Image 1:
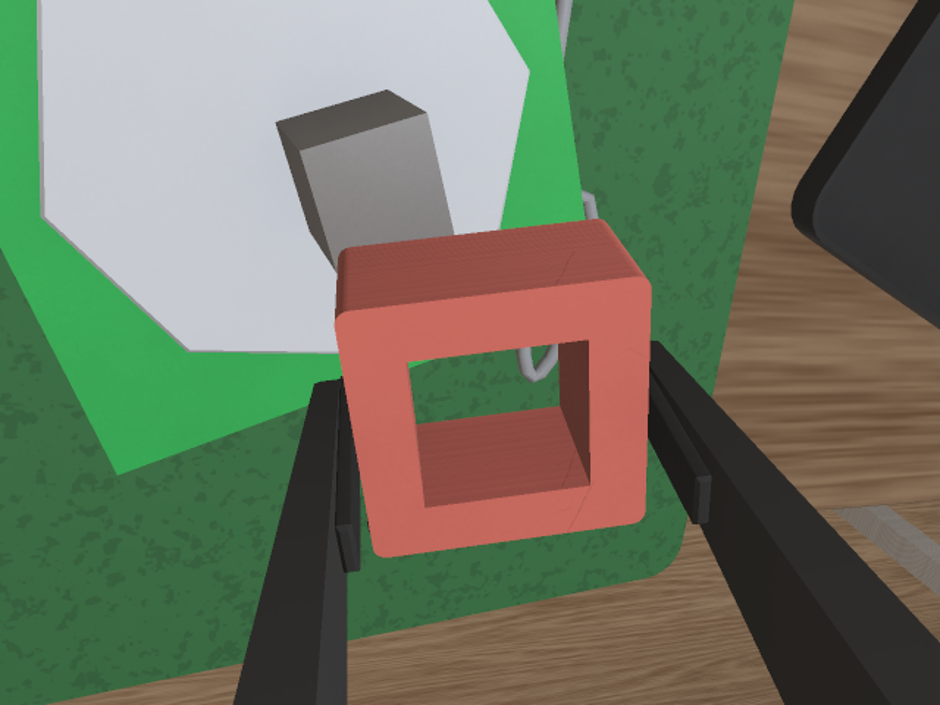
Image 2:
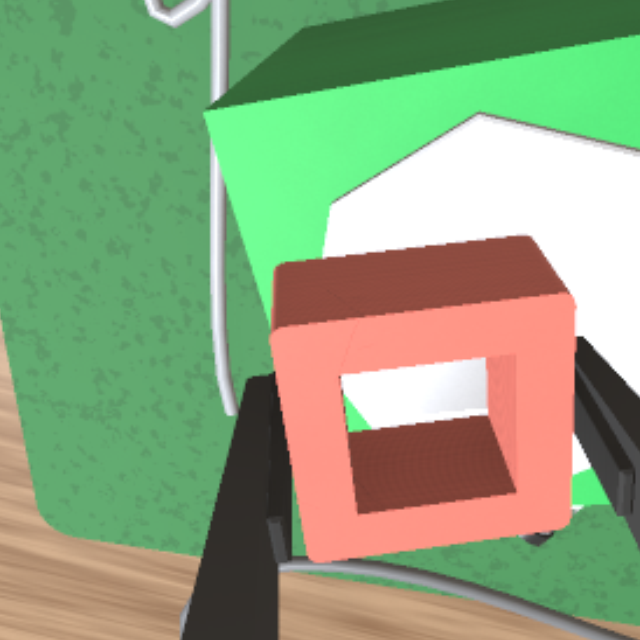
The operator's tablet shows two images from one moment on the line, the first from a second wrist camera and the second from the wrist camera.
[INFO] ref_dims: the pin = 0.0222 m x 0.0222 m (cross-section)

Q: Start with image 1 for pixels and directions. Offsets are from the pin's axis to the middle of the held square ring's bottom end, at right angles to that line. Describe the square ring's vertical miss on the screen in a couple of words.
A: Too far down
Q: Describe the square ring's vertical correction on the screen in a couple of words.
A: Move it up
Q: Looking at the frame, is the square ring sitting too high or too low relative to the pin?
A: Too low
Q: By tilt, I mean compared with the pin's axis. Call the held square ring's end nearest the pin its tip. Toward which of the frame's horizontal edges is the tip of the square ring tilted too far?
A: Toward the top edge
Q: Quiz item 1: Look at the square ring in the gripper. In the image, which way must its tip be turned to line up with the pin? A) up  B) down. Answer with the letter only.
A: B
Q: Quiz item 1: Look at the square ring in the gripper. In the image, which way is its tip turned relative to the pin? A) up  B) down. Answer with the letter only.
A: A
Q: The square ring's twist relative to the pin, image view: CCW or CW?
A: CW
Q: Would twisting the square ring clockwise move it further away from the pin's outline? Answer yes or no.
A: Yes
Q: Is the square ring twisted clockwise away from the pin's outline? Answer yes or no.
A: Yes
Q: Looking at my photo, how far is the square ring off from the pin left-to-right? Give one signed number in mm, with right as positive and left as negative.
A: +7.5 mm
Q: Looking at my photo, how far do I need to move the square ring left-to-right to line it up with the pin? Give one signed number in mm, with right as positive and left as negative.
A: -7.5 mm
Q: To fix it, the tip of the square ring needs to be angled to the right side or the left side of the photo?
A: It needs to be angled to the left side.
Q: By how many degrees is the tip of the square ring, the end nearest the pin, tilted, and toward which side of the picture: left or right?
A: 14° to the right
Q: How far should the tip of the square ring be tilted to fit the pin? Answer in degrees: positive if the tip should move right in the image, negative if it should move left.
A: -14°
